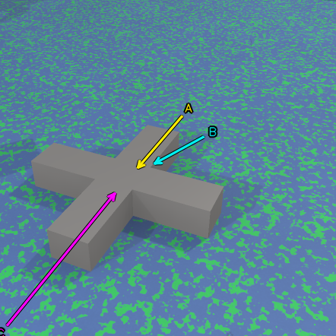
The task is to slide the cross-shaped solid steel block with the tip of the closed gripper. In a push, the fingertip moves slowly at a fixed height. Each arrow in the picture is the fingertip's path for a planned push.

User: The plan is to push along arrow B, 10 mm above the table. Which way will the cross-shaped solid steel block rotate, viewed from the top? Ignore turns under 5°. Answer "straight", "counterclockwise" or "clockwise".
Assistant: counterclockwise
